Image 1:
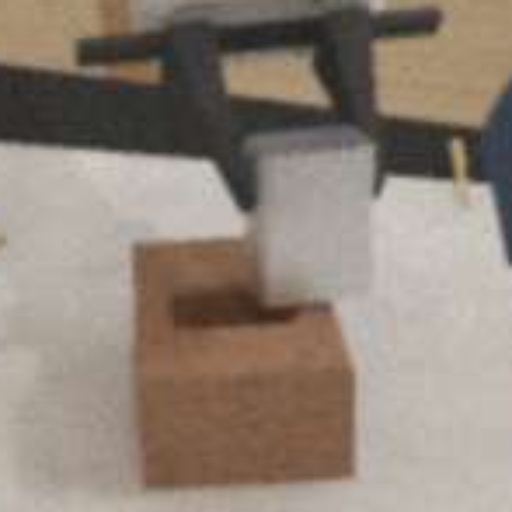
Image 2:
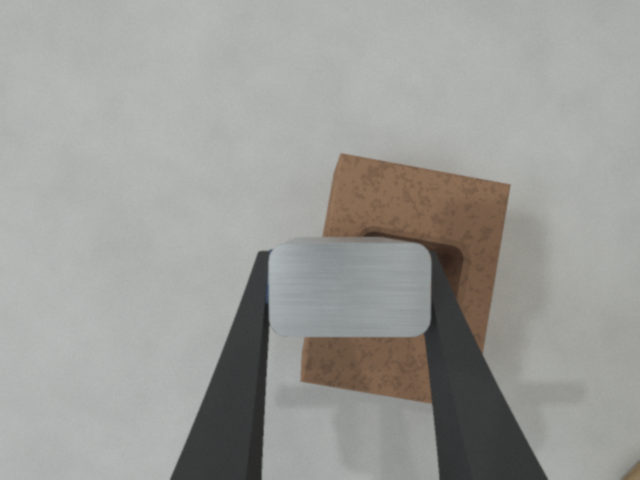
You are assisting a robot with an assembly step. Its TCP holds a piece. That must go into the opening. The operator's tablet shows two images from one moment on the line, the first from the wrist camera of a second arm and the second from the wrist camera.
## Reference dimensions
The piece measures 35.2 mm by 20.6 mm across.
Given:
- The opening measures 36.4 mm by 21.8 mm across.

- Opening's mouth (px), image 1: [231, 303]
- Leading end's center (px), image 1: [308, 286]
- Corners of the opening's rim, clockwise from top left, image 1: [170, 289], [286, 281], [296, 319], [173, 327]
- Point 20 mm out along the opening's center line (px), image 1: [228, 245]
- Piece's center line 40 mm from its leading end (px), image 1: [308, 163]
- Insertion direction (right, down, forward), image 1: [0.07, 0.95, 0.31]
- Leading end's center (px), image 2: [339, 268]
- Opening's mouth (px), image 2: [410, 269]
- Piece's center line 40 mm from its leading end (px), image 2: [347, 285]
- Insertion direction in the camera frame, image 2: [-0.03, 0.02, 1.00]
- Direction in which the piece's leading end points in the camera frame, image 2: [0.00, -0.03, 1.00]
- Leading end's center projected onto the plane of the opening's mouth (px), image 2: [338, 267]
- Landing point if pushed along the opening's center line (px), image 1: [308, 293]
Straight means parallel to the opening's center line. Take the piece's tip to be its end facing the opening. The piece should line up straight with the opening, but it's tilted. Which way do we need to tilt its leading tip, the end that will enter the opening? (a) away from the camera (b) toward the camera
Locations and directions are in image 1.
a
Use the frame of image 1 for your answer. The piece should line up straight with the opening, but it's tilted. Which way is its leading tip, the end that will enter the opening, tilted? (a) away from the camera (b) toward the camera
b
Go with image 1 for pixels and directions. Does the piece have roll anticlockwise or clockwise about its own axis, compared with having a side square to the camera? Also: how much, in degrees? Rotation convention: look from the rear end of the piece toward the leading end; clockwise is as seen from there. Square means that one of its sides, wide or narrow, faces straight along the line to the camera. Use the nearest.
Anticlockwise, 19°
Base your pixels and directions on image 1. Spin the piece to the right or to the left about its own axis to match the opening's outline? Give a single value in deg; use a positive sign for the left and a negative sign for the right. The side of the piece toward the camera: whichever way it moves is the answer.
10
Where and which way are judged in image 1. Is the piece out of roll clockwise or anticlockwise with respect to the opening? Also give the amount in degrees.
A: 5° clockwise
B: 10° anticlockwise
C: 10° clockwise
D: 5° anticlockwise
B
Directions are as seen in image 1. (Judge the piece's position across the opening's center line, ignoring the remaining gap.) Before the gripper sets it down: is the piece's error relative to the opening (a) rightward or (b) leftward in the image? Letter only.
a
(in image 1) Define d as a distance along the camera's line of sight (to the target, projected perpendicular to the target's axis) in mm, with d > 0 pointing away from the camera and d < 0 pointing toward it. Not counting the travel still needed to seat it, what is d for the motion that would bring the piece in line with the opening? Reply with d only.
-6
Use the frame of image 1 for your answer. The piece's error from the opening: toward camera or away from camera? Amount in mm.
Away from camera, 6 mm.
